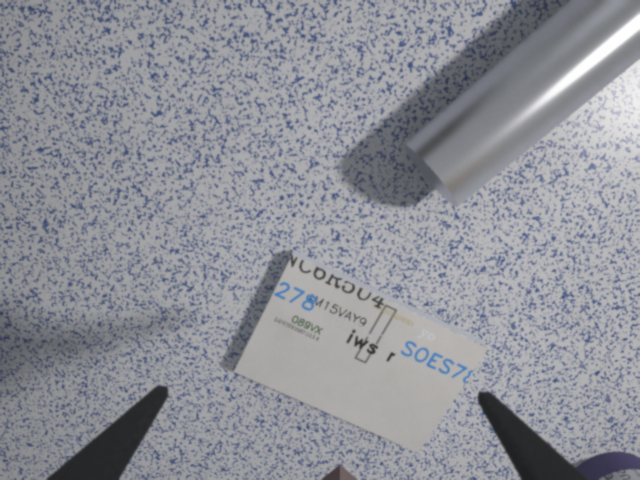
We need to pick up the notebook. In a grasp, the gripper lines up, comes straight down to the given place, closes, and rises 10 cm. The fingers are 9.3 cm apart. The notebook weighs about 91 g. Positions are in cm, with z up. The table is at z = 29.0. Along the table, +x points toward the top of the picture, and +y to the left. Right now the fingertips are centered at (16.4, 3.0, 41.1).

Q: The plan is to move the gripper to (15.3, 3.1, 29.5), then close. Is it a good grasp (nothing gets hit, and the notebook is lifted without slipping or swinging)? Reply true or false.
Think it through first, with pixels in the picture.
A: Open fingertips: (243, 287) and (403, 289)
Their height above the table: 0.5 cm
Way in: clear.
The fingers overlap it by 0.6 cm from their tips.
They meet a corner or a slope.
That's too steep for friction to hold.
Answer: false
